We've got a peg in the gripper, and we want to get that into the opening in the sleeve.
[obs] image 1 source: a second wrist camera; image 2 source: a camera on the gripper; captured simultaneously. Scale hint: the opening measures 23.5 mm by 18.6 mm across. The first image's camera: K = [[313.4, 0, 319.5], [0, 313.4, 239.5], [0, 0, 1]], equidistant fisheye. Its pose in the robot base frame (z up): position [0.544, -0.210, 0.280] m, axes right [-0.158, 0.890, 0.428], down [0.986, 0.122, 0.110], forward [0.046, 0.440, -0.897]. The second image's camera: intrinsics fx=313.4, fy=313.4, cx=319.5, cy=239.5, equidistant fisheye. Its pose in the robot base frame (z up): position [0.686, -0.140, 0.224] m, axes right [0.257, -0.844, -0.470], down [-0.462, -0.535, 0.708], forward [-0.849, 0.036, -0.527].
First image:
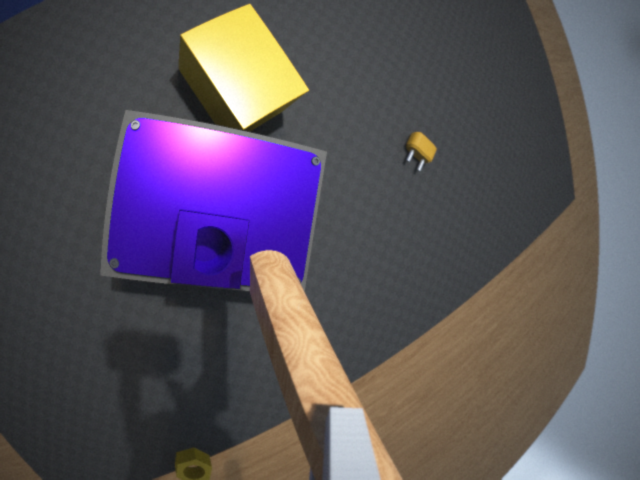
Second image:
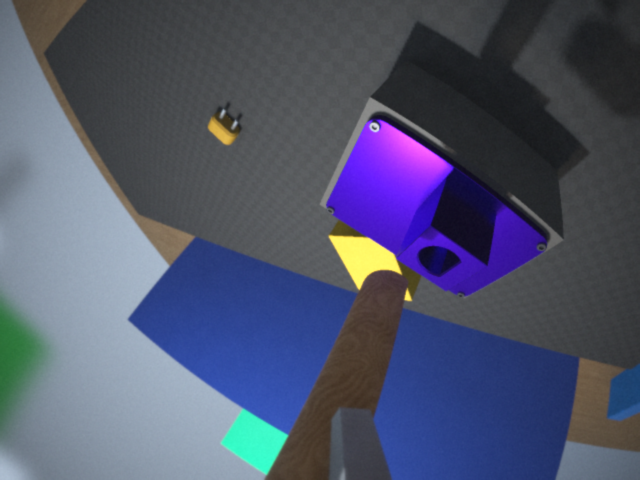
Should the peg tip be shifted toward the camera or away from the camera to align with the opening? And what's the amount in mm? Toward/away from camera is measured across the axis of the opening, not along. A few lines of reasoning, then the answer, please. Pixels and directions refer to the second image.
Tip at [387, 290], opening at [439, 262]
Gap along the axis ≈ 32.0 mm
Pushed straight in, it lands at [409, 239]
Its miss has a component of 10.6 px toward the camera
Scale that way ≈ 1.23 px/mm
Offset = 10.6 / 1.23 = 8.6 mm
=> away, 8.6 mm
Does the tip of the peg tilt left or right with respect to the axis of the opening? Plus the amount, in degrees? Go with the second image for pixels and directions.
left, 6 degrees
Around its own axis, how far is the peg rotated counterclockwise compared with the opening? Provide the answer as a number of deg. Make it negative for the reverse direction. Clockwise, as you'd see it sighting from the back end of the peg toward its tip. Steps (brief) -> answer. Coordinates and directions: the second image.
Across its tip, its midline runs from [370, 283] to [403, 297]
Matched to the opening, that would run from [372, 280] to [401, 300]
So it's rolled about 13° counterclockwise
=> +13
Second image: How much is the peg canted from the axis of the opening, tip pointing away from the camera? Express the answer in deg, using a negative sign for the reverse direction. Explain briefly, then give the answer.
If it were straight, the peg would be seen about 60° from end-on
It's seen about 35° from end-on
Its back end leans 60 - 35 = 25° toward the camera, so its tip points away from the camera
=> +25
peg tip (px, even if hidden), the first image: [264, 271]
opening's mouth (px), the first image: [209, 251]
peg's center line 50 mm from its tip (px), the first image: [301, 368]
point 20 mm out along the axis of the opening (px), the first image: [214, 257]
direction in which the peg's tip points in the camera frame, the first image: [-0.35, -0.53, 0.77]
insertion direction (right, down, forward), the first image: [-0.43, -0.11, 0.90]
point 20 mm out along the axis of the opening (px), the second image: [428, 293]
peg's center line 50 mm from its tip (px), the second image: [358, 373]
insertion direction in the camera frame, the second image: [0.47, -0.71, 0.53]
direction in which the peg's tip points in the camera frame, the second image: [0.35, -0.41, 0.84]
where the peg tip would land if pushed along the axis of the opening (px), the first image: [248, 259]
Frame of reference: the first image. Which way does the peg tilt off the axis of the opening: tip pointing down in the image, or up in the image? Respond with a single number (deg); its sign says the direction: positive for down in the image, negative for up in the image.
-26
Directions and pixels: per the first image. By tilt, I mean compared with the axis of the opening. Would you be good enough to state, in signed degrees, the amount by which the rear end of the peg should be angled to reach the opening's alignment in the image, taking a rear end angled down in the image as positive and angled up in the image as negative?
-26°
